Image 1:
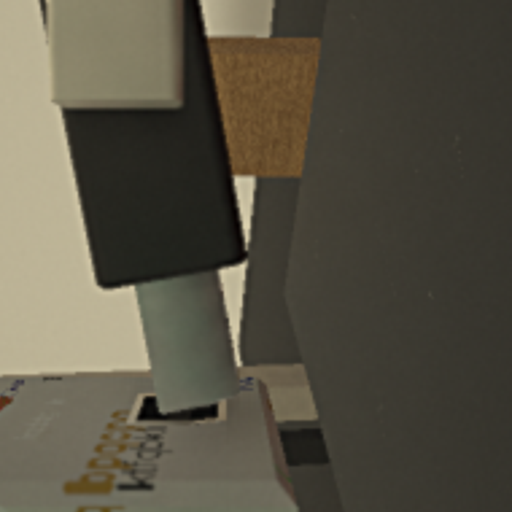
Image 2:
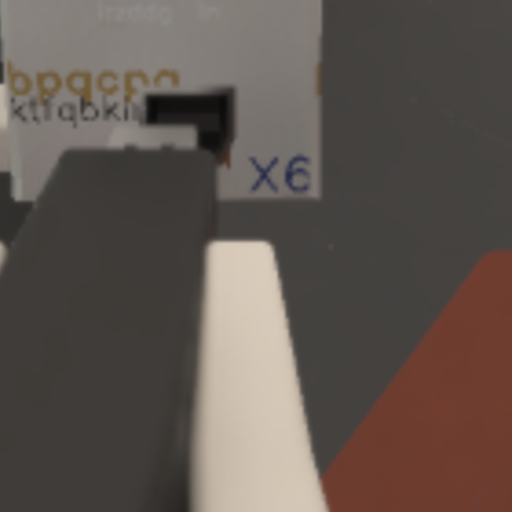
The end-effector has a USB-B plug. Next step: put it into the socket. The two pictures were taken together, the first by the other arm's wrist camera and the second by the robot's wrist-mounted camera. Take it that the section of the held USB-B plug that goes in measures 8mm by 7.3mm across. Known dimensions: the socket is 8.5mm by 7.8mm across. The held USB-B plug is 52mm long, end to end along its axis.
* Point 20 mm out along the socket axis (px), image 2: [168, 266]
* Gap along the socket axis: 2.3 mm
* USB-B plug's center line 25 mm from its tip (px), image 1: [151, 130]
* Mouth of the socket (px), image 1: [179, 408]
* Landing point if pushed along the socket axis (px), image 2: [158, 147]
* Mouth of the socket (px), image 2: [187, 126]
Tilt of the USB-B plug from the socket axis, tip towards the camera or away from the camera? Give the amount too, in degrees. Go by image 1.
0 degrees
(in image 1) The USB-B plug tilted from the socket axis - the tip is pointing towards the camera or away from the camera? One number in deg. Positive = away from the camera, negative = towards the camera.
0
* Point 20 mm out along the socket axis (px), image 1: [178, 205]
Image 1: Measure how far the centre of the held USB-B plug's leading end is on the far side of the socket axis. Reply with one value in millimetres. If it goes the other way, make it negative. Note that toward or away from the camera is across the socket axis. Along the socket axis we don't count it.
-3.1
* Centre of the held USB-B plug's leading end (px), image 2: [156, 161]
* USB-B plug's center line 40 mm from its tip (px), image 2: [68, 455]
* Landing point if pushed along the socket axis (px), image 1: [202, 418]
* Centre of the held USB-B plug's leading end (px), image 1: [202, 394]
